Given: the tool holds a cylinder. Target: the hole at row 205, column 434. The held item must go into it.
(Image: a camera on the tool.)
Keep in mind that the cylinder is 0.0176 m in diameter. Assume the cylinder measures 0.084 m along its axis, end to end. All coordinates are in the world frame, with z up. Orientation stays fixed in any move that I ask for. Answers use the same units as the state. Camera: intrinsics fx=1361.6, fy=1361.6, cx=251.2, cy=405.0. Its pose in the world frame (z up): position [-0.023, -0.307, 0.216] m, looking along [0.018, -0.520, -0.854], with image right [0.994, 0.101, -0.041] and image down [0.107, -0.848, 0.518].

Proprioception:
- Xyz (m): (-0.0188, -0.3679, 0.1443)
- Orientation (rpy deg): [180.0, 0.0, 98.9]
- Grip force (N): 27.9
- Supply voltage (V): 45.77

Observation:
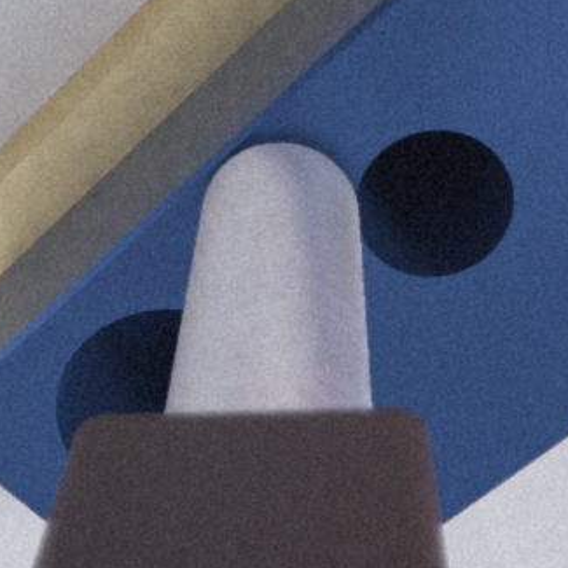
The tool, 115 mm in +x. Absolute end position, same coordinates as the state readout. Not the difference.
(0.0962, -0.3679, 0.1443)

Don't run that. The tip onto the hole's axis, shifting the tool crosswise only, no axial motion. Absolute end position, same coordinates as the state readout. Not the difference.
(-0.0016, -0.3654, 0.1443)
